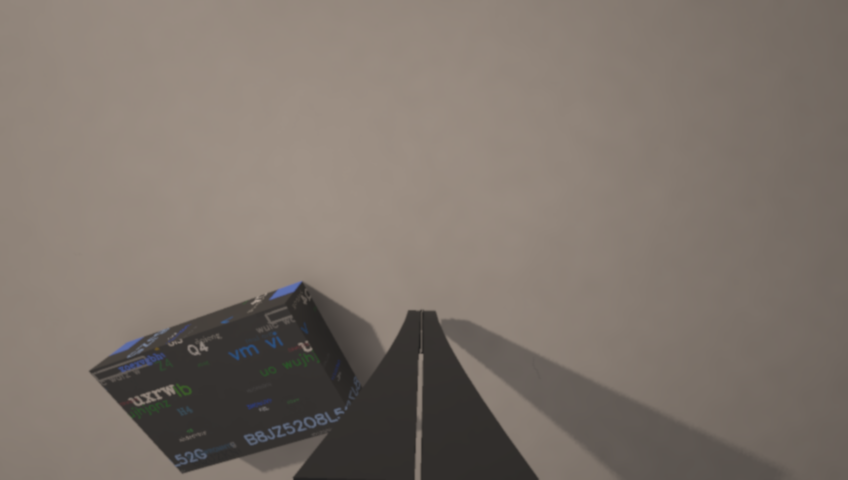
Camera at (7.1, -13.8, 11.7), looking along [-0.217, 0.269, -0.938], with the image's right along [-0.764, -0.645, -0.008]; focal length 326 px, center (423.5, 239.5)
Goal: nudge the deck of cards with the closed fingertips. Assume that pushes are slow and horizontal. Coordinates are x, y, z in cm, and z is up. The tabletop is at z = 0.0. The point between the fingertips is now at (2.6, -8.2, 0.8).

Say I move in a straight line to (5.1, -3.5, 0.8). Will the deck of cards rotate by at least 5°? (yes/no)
no

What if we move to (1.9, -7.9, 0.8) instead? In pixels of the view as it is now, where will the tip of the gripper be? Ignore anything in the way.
(430, 329)

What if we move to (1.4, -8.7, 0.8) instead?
(452, 324)

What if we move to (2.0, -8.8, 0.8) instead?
(443, 313)

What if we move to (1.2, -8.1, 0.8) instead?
(446, 337)

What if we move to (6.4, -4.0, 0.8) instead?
(282, 330)
